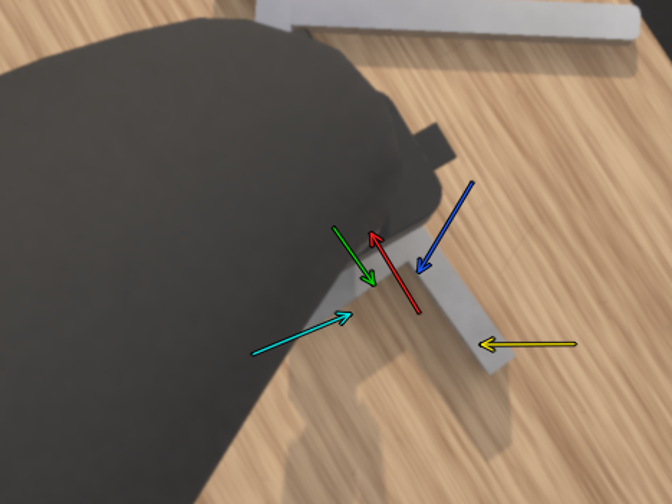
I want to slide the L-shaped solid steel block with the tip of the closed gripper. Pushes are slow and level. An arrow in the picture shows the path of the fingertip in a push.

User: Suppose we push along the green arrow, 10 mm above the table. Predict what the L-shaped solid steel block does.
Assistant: It slides, and turns counterclockwise by about 5° (seen from above).
